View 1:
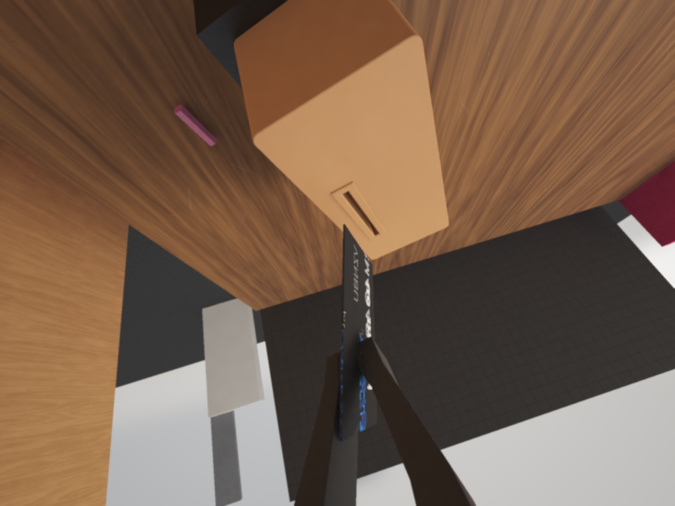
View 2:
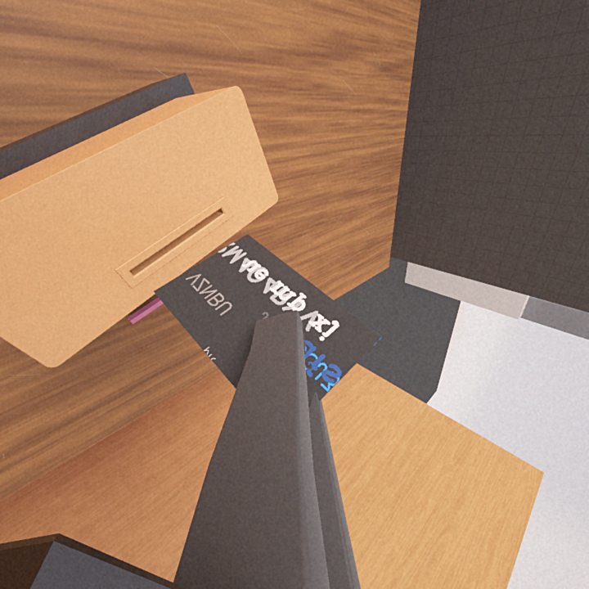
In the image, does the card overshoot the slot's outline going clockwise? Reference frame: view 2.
Yes.
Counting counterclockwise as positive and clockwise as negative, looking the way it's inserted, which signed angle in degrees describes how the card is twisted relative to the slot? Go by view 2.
-4°
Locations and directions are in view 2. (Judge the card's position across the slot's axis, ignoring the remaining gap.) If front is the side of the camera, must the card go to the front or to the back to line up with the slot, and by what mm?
To the front, 6.9 mm.
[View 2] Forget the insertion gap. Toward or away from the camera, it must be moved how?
Toward the camera
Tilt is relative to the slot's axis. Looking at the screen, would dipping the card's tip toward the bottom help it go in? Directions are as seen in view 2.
Yes
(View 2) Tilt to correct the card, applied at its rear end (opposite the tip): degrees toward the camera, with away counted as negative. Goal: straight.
13°
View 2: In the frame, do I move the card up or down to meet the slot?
up
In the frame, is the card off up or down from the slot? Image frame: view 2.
down
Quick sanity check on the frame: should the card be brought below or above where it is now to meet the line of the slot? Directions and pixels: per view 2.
Above
